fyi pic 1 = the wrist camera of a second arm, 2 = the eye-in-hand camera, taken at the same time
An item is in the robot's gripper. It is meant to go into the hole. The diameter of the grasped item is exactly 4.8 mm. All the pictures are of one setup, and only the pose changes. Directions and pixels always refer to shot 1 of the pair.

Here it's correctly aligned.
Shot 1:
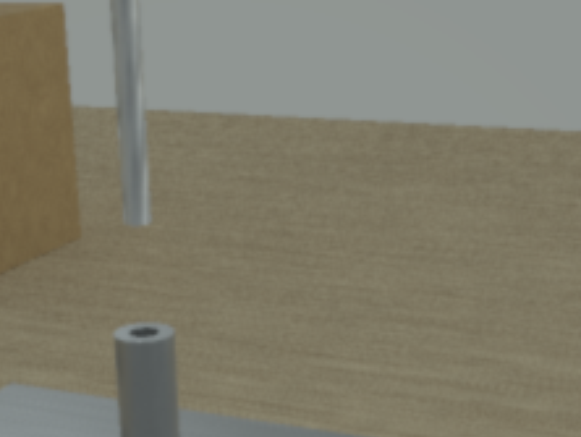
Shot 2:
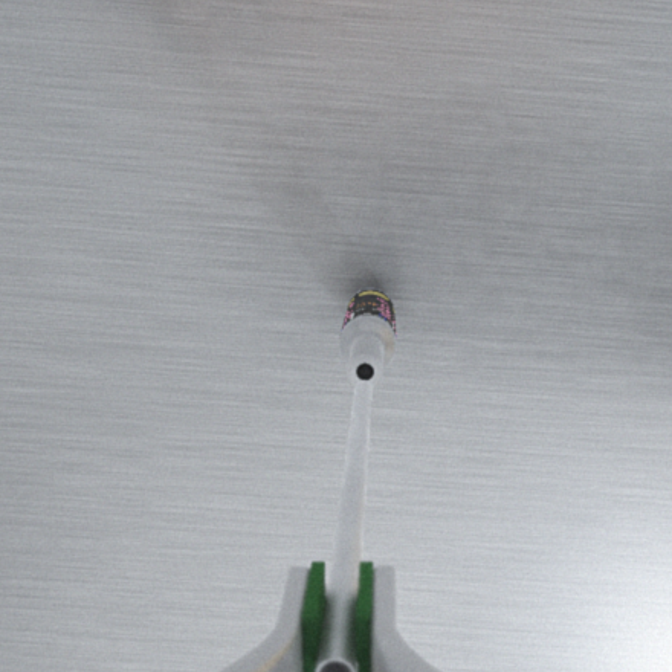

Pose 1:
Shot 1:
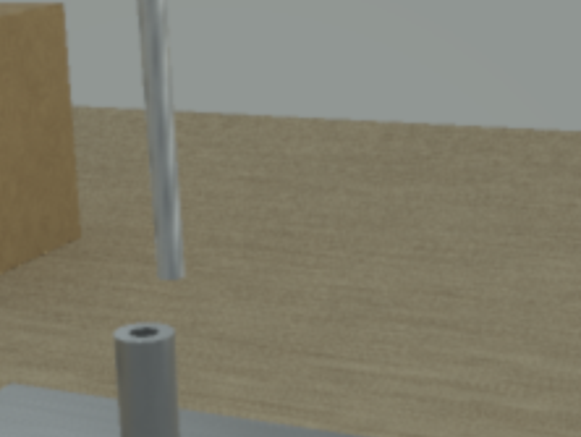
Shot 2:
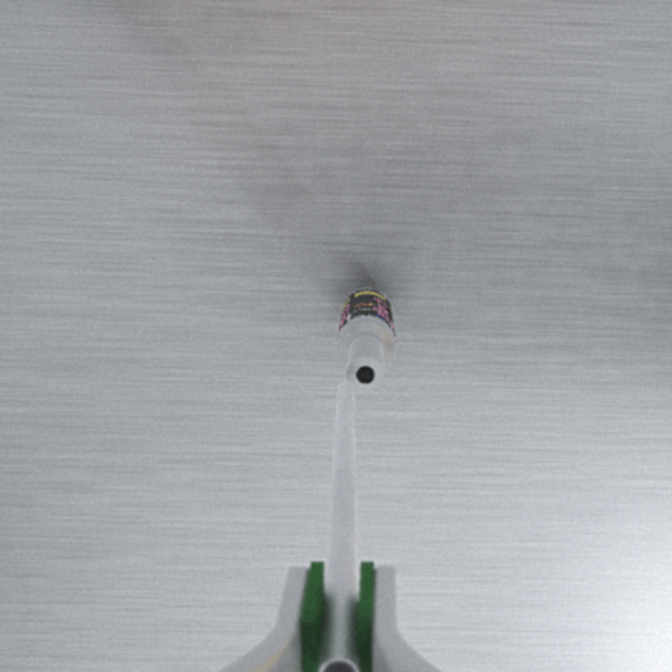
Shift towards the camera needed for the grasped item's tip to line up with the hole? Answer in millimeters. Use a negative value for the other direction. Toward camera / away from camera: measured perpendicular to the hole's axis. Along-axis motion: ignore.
-1.3

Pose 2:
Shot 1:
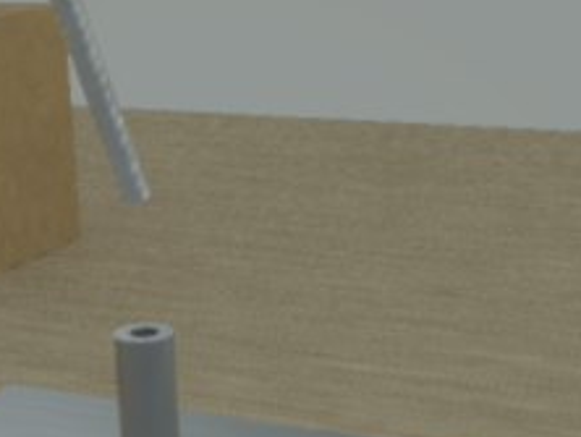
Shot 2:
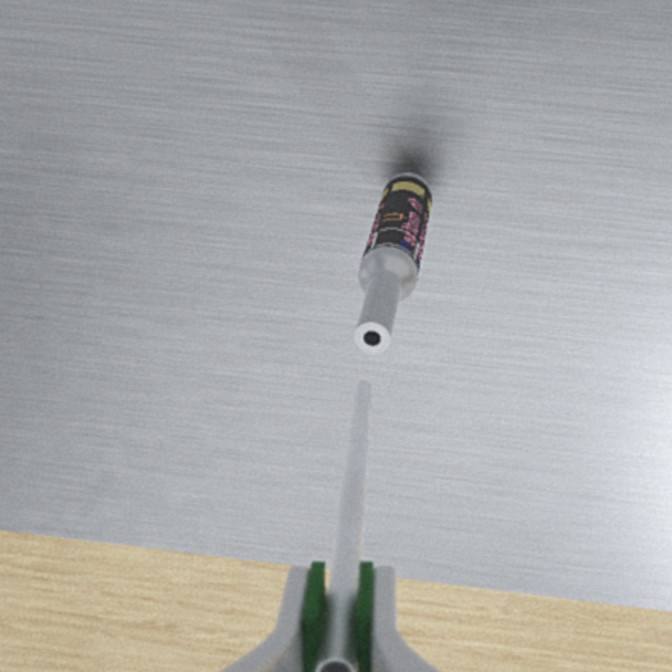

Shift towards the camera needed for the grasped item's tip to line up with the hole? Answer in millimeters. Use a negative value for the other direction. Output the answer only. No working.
1.7

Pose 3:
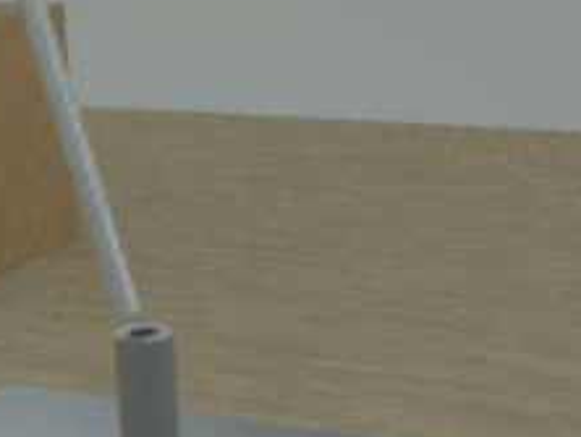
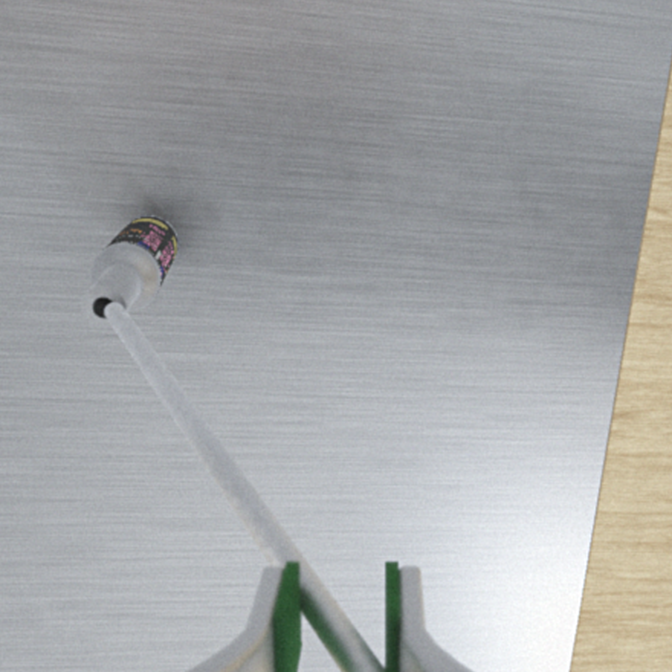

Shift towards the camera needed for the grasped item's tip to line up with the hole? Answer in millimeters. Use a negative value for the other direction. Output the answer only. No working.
1.6

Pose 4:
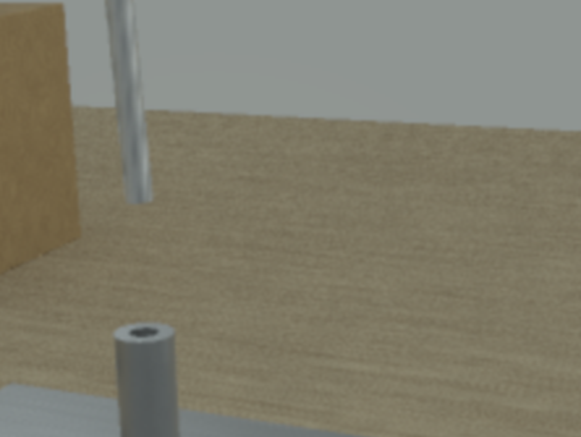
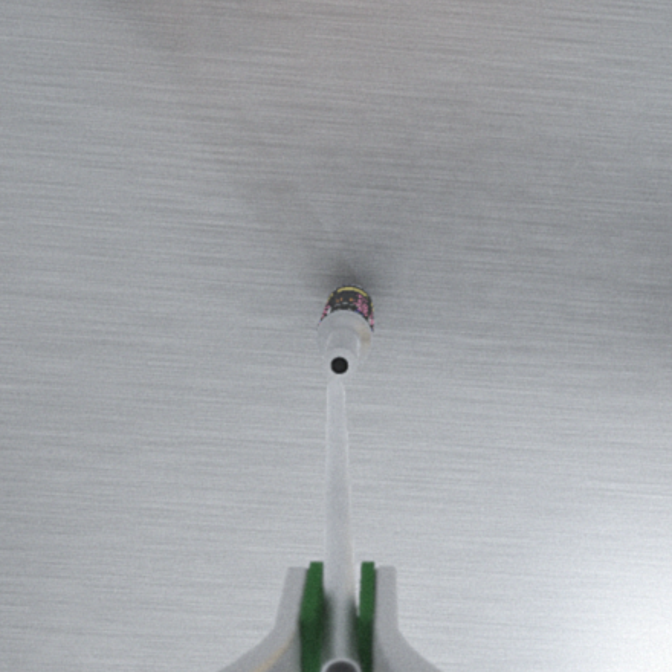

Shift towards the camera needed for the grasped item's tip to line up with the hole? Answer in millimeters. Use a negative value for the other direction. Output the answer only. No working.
0.9
